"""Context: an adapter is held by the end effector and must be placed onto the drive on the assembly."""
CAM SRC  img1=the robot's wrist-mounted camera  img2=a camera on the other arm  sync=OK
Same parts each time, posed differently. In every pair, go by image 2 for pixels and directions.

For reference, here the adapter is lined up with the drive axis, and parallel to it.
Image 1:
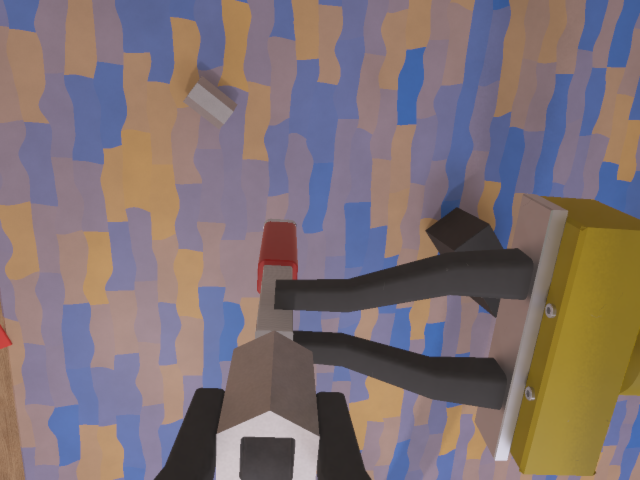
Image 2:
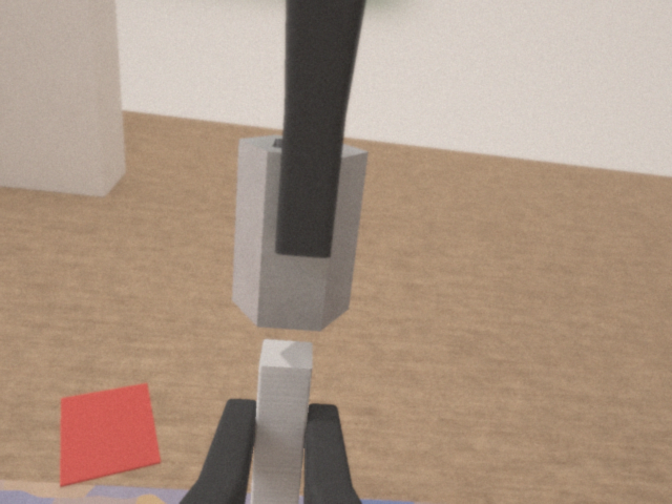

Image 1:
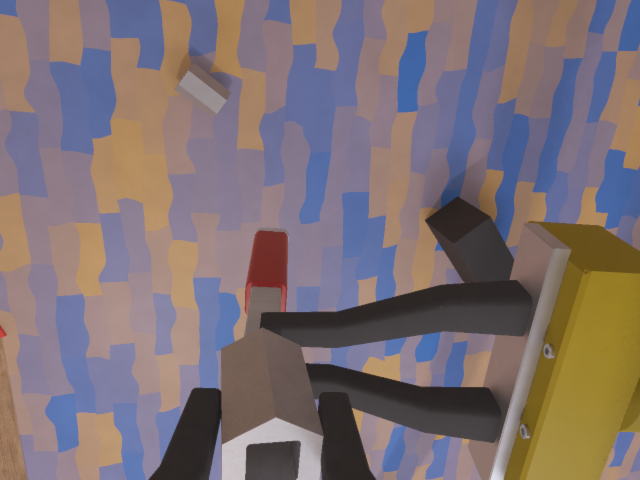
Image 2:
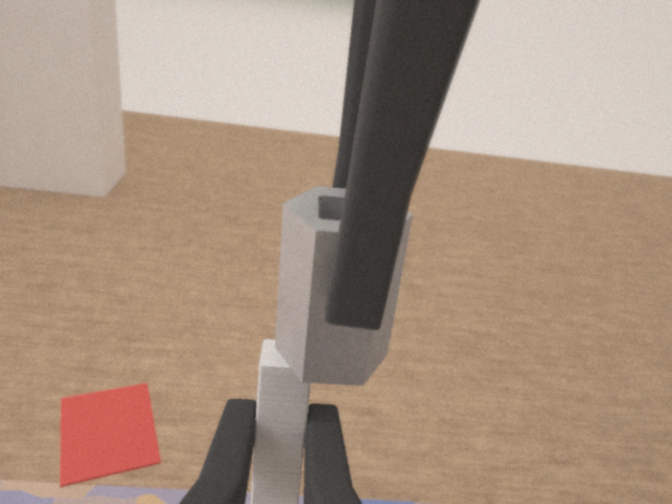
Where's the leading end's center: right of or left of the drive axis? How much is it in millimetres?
right, 10.9 mm

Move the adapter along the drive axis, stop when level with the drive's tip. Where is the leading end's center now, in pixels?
(330, 357)

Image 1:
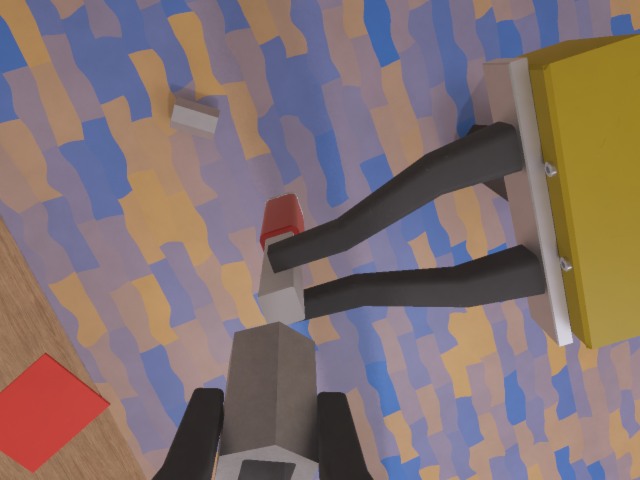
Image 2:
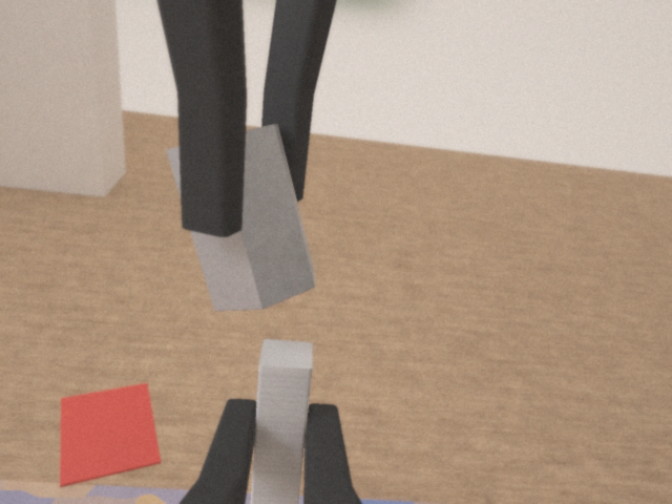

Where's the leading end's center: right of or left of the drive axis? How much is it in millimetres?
left, 5.9 mm

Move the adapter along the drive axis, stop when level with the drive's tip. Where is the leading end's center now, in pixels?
(264, 341)
